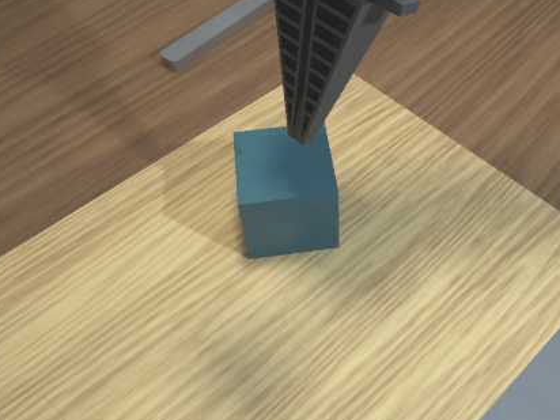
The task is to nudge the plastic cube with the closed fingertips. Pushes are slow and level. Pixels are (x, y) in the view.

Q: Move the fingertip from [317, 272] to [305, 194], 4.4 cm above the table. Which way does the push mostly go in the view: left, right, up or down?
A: up

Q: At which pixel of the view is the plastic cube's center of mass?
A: [286, 191]

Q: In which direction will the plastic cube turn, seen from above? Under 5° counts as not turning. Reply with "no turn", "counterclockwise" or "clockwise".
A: counterclockwise
